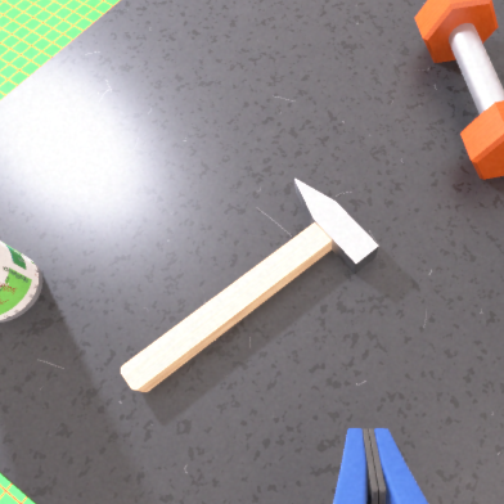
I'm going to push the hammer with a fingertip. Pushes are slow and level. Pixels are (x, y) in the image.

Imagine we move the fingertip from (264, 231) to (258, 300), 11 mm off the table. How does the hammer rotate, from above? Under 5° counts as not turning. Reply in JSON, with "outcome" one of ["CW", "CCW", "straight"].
{"outcome": "CCW"}
